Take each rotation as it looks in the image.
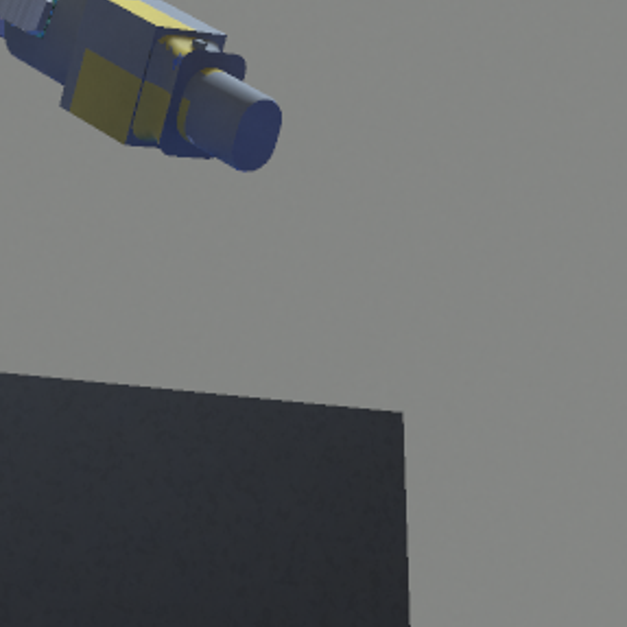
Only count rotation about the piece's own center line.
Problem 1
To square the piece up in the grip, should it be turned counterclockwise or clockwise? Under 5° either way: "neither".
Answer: clockwise
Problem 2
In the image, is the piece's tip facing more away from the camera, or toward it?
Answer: toward
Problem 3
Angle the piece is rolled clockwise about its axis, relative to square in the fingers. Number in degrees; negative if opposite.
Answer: -8
